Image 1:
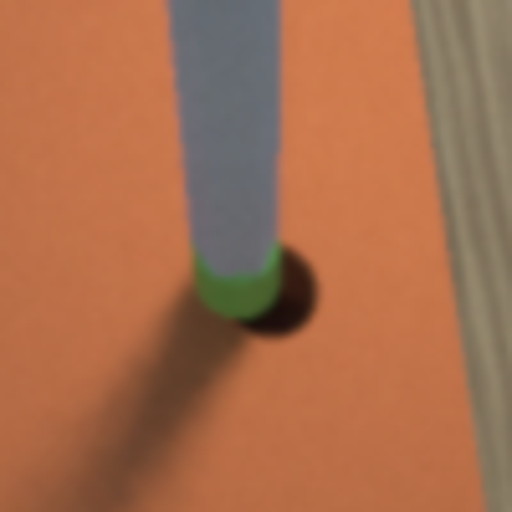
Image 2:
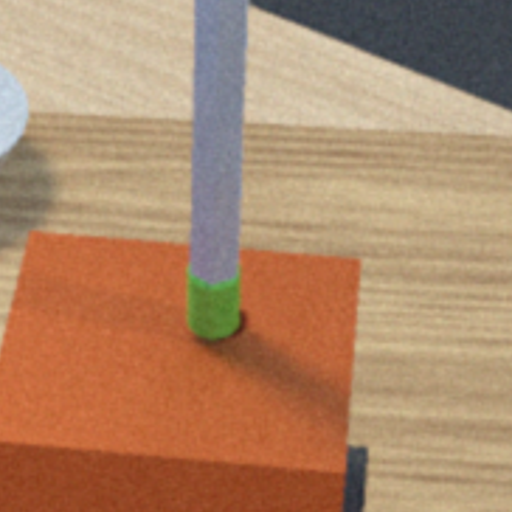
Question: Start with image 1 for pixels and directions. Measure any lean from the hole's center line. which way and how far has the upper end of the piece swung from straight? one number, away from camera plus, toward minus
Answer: -2°

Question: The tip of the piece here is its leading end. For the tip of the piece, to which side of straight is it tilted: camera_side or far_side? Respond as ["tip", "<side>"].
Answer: ["tip", "far_side"]

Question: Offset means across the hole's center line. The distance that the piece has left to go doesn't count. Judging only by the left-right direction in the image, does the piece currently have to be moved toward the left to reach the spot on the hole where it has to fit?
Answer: No

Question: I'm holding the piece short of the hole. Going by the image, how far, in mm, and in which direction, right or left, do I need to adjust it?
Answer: 4 mm, right

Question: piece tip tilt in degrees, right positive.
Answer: 5
